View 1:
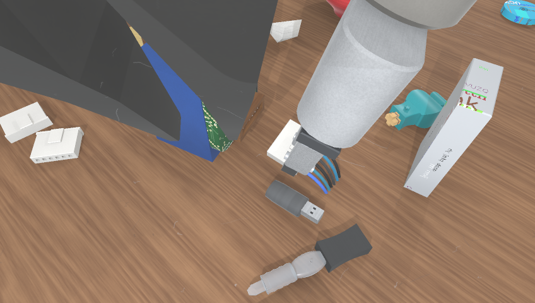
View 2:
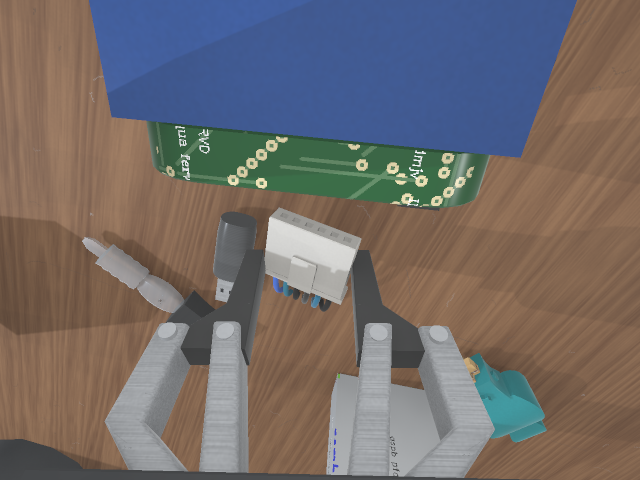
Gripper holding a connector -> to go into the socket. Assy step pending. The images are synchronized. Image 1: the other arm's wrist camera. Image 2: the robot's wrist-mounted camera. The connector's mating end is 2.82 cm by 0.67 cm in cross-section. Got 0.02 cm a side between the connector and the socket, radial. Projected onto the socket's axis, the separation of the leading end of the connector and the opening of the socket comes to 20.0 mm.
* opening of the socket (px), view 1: [252, 118]
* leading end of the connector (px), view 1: [278, 136]
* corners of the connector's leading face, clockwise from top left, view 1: [290, 119], [289, 123], [266, 155], [266, 151]
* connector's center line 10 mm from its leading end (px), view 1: [291, 144]
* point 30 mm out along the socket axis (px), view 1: [294, 133]
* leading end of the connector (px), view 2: [315, 227]
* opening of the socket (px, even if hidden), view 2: [325, 172]
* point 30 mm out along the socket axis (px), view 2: [316, 267]
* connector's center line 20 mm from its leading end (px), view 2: [305, 273]
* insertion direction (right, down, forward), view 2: [0.08, -0.88, -0.47]
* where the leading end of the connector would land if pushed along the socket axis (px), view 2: [320, 163]
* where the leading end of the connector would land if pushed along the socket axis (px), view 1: [251, 126]
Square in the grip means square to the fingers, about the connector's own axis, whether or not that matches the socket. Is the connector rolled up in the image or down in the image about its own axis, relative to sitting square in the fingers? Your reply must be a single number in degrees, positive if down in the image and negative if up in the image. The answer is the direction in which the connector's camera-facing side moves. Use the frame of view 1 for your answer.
+20
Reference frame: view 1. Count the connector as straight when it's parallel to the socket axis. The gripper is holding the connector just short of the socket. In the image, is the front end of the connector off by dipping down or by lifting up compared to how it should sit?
up
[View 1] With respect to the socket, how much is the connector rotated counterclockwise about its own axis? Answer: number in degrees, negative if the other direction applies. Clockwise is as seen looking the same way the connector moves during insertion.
+15
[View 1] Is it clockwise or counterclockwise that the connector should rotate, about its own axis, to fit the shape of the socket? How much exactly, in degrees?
clockwise, 15°
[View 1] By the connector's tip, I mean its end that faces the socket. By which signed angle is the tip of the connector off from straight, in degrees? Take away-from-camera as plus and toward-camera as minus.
-2°
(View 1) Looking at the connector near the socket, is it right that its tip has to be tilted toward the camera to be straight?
No
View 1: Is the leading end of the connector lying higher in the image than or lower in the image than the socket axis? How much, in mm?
lower, 5.6 mm
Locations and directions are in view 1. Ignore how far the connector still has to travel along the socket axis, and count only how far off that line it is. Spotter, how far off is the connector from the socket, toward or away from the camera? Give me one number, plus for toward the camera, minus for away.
-4.1 mm
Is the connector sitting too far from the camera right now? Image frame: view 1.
Yes
